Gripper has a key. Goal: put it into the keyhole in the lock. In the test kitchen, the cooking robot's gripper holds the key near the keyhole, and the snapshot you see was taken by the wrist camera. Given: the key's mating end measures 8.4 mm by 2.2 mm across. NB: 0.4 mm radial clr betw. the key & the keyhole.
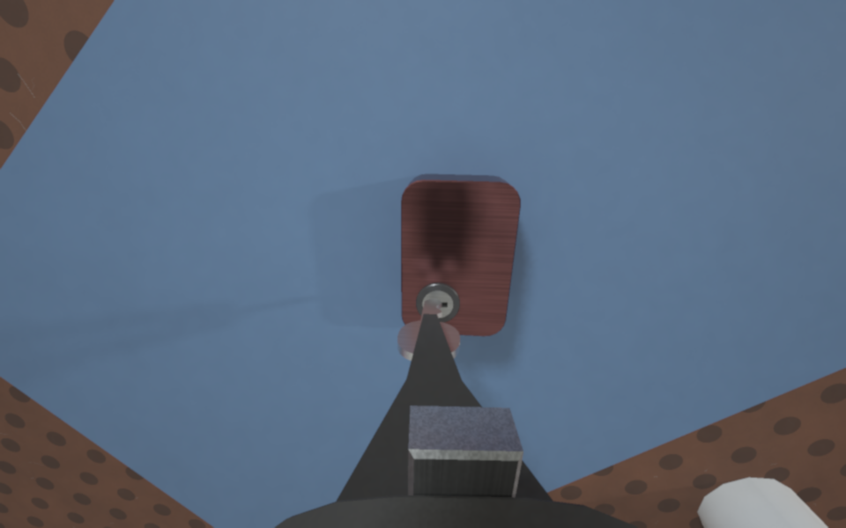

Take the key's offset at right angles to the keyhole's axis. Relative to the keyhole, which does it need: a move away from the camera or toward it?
away

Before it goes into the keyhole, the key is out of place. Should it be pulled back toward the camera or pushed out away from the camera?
Pushed out

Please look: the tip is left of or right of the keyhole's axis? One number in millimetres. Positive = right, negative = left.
-1.8

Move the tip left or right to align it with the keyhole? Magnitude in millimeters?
1.8 mm right

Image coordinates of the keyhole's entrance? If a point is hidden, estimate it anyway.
[437, 304]

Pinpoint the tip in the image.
[434, 300]

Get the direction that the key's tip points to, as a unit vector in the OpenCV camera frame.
[0.10, -0.37, 0.92]

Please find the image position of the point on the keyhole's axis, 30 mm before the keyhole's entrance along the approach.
[436, 340]

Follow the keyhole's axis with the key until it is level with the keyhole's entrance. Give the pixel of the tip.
[434, 297]

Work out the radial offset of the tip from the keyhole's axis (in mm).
3.9
